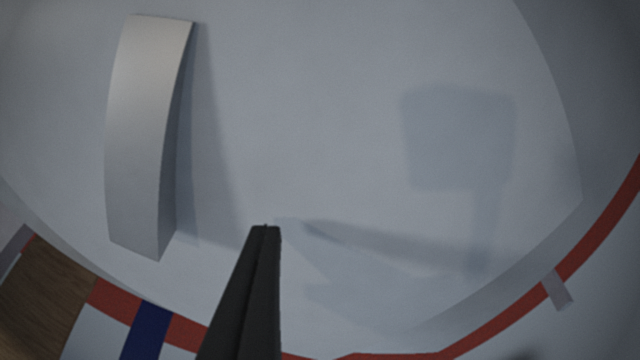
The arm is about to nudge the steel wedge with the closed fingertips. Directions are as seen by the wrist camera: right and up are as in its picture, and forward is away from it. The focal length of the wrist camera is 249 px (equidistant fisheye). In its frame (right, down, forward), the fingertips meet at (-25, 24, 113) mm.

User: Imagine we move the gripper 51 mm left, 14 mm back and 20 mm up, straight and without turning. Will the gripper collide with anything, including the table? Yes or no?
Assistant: Yes
